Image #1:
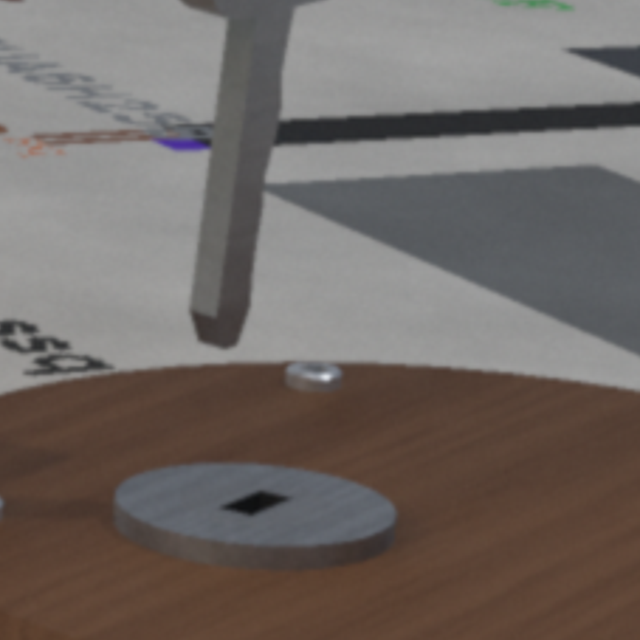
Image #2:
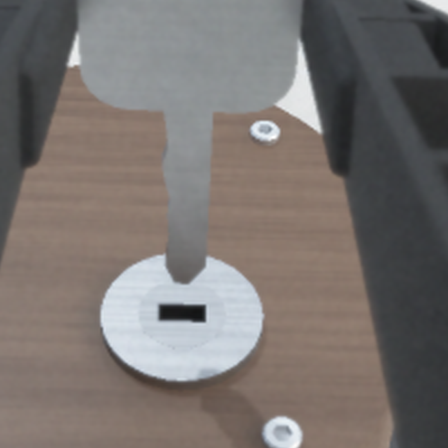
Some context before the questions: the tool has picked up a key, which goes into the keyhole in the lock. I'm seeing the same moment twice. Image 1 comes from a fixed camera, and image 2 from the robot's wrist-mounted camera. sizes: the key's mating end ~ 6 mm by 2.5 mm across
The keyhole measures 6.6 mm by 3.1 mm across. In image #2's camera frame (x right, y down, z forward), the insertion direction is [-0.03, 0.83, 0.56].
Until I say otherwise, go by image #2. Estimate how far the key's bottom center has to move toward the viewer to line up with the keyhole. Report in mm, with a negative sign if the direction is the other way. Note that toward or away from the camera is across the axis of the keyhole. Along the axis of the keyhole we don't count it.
-4
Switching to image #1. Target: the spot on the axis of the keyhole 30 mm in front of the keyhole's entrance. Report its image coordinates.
[281, 126]
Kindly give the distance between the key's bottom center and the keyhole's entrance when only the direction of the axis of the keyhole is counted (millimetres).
12
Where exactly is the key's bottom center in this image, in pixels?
[217, 343]
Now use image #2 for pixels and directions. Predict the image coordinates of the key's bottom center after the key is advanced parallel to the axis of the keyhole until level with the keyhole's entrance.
[179, 339]
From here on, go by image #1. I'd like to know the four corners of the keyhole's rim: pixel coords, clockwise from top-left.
[217, 508], [260, 490], [293, 498], [251, 516]
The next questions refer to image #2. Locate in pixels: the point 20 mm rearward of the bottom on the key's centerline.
[185, 151]
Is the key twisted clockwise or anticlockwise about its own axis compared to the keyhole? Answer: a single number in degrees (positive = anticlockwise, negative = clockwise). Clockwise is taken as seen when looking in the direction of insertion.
0.0
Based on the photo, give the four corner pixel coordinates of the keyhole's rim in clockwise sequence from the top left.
[158, 303], [206, 304], [206, 322], [157, 321]
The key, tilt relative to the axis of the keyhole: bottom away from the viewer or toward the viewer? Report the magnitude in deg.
4.6° toward
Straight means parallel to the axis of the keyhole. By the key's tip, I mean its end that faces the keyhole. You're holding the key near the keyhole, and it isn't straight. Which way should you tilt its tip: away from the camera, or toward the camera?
away
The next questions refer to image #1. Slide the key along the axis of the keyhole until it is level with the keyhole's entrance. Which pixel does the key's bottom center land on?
[208, 491]
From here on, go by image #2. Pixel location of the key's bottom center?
[181, 277]
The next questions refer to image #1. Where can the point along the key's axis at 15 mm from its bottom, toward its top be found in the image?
[243, 157]
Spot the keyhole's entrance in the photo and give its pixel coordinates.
[255, 503]
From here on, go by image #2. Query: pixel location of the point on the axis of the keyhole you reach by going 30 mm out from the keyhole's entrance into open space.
[187, 147]
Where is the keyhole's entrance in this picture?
[182, 313]
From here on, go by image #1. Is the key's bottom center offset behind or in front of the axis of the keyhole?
Behind
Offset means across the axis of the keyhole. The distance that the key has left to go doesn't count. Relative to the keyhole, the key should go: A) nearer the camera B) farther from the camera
A
